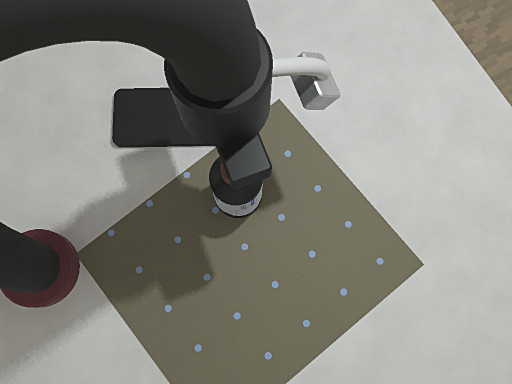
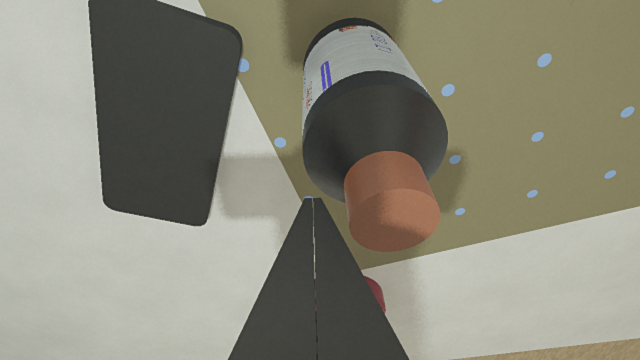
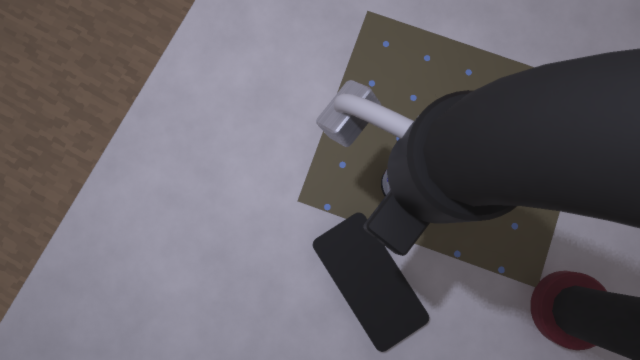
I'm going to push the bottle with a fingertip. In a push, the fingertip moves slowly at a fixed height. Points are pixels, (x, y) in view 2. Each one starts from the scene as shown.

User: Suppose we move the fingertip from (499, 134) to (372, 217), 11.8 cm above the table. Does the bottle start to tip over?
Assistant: Yes.

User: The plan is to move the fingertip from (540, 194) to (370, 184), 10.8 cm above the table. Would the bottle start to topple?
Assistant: Yes.
